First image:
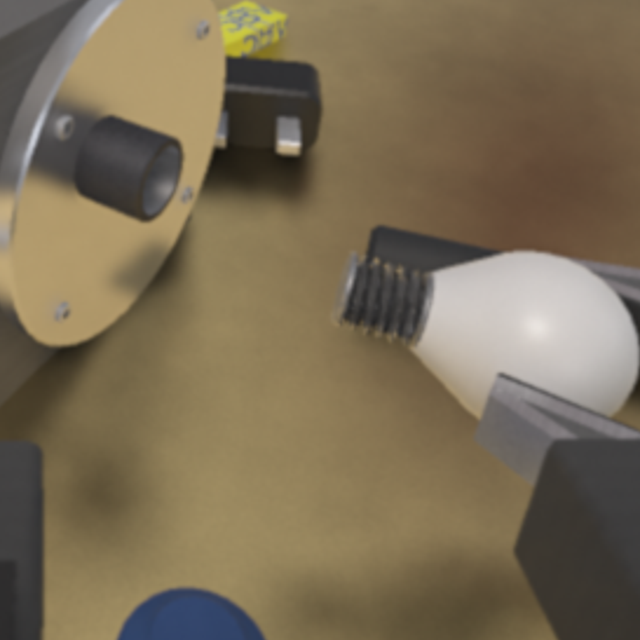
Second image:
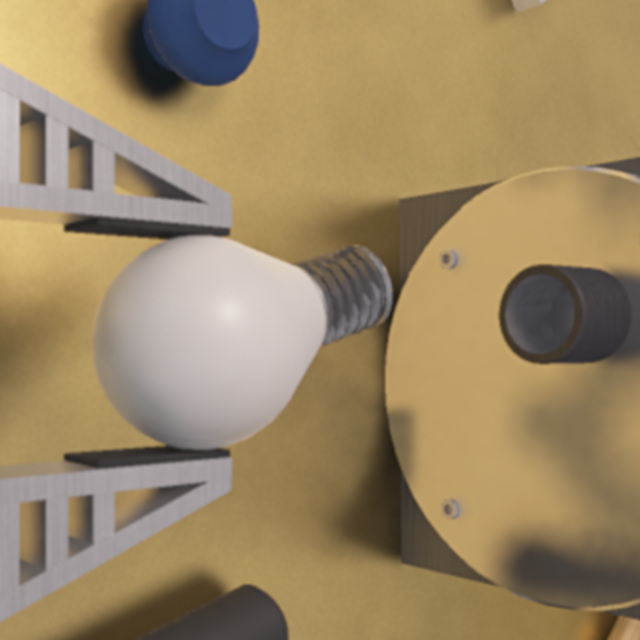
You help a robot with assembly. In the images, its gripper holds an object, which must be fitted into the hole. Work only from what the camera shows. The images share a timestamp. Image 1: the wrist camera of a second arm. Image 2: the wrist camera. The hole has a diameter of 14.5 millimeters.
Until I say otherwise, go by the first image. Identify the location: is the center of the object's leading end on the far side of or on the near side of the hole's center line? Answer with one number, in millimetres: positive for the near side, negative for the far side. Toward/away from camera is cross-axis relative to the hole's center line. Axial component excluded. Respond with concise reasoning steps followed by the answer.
The first image: leading end at (341, 287), hole at (161, 180)
The second image: leading end at (364, 285), hole at (538, 314)
Let g be the gap along the axis, d the offset away from the first image's camera, and s the offset downward in the first image
s ≈ 6.1 mm
In the first image it looks 36.4 mm out along the axis: 0.92 g + 0.4 d - 0.01 s = 36.4
In the second image it looks -3.8 mm across the axis (down is positive): 0.82 d - 0.58 s = -3.8
Solving: g = 39.8 mm, d = -0.3 mm
Final answer: 0.3
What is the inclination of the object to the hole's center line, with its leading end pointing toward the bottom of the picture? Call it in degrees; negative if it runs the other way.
6
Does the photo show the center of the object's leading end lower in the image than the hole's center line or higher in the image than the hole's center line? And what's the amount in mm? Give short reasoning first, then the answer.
Leading end at (341, 287), hole at (161, 180)
Gap along the axis ≈ 39.8 mm
Pushed straight in, it lands at (149, 208)
Its miss has a component of 30.3 px toward the bottom of the picture
Scale that way ≈ 5.0 px/mm
Offset = 30.3 / 5.0 = 6.1 mm
Final answer: lower, 6.1 mm
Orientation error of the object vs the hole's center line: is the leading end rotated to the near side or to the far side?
near side
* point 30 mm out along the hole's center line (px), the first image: (302, 235)
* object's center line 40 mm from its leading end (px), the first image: (581, 358)
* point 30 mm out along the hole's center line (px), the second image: (427, 310)
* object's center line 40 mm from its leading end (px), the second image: (152, 358)
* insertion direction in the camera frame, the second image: [0.81, 0.00, 0.59]
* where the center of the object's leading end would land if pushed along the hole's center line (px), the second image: (517, 293)
